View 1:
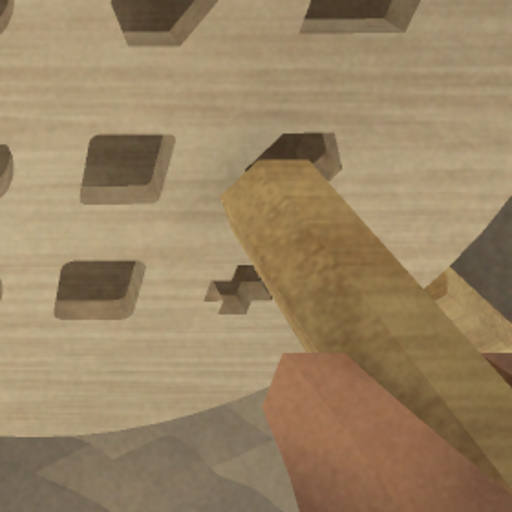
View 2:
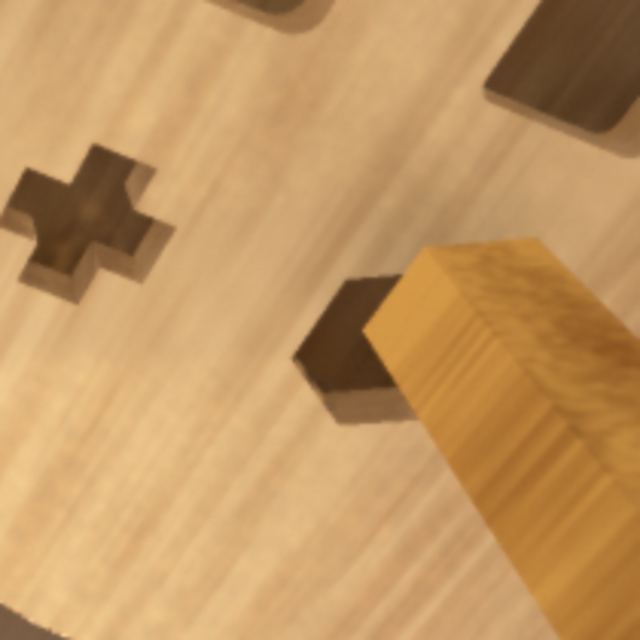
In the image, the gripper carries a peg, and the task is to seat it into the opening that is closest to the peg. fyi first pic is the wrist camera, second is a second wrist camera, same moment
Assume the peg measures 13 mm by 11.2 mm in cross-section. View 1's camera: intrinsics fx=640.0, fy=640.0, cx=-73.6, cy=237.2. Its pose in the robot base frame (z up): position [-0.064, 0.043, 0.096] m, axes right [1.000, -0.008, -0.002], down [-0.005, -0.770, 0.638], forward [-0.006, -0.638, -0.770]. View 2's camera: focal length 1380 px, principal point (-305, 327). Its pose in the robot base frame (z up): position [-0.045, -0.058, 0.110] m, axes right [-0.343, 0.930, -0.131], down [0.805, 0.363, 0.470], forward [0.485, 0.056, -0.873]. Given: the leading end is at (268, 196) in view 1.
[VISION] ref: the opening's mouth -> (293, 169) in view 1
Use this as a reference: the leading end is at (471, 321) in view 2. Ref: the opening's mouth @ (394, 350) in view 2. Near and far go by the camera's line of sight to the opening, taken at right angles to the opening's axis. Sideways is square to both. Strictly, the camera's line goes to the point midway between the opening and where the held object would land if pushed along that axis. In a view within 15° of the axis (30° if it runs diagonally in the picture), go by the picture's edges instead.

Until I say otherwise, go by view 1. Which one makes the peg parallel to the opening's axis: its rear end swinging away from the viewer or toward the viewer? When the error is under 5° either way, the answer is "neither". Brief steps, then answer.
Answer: If it were straight, the peg would be seen about 44° from end-on
It's seen about 44° from end-on
Its rear end leans 44 - 44 = 0°
Answer: neither

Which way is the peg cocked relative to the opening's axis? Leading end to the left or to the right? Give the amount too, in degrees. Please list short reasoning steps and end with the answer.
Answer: Leading end at (268, 196)
30 mm back along its center line: (400, 375)
If it were straight, that would be at (396, 379)
The difference has a component of 5.7 px to the right
At about 11.8 px/mm, that's 5.7 / 11.8 = 0.5 mm
Its rear end leans asin(0.5 / 30) = 1° that way, so its leading end points to the left
Answer: left, 1°

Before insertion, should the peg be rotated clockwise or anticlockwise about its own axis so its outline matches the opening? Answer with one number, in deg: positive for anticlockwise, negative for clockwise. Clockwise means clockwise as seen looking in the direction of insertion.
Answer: 1
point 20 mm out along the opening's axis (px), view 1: (369, 266)
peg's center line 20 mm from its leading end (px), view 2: (618, 508)
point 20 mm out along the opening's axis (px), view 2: (504, 521)
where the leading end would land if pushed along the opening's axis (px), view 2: (439, 281)
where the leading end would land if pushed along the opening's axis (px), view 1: (251, 172)

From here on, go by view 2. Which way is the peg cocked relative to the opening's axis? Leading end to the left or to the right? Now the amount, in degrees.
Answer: 0°

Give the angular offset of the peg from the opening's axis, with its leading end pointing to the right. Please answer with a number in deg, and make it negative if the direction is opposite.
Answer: 0
